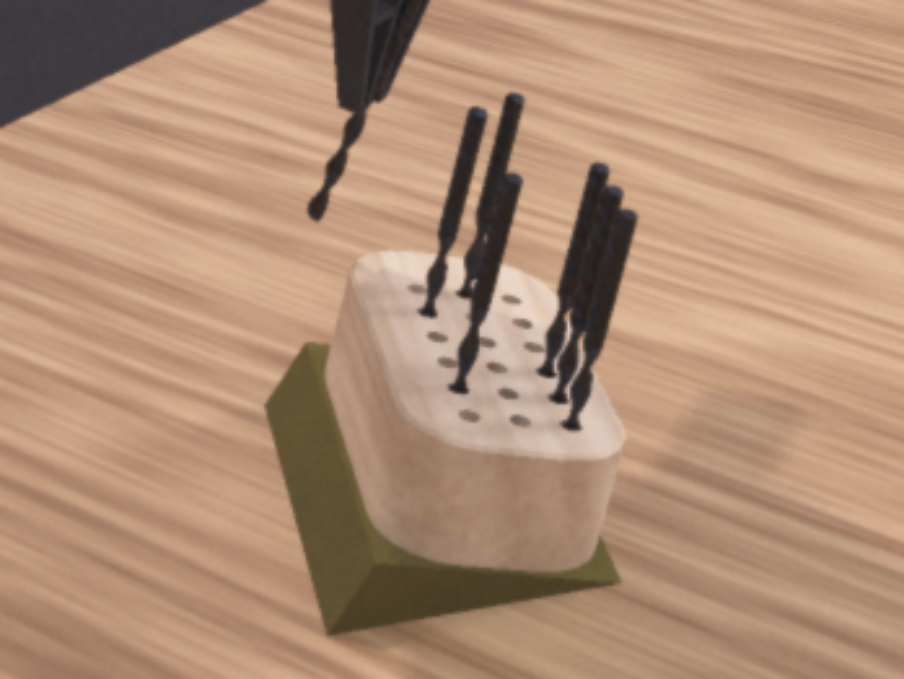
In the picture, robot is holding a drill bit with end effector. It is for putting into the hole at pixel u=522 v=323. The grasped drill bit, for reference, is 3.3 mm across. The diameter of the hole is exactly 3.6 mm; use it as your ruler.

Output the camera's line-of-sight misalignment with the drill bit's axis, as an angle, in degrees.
61°
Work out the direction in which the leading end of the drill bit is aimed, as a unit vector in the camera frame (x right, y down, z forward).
[-0.40, 0.87, 0.29]
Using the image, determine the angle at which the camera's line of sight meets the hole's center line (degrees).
65°
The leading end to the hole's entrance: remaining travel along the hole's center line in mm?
2.7 mm
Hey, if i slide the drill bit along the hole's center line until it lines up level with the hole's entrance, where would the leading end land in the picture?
[309, 230]
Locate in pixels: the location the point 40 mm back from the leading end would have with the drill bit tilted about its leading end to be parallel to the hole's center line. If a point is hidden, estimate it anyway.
[364, 1]
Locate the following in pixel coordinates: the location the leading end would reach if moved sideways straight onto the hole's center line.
[526, 308]
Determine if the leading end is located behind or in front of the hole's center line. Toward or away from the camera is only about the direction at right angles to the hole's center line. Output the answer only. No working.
behind
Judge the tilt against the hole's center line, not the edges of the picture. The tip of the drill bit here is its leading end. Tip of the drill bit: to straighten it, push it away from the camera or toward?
Toward
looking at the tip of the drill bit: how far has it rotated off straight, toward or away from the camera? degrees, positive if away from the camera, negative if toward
+5°
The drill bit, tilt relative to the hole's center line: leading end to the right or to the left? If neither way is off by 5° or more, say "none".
left
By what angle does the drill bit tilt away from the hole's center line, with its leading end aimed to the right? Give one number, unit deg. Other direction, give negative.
-10
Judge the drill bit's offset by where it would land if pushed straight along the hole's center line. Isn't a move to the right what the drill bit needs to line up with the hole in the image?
Yes
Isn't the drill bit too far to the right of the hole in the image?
No
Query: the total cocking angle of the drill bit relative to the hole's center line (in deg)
11°
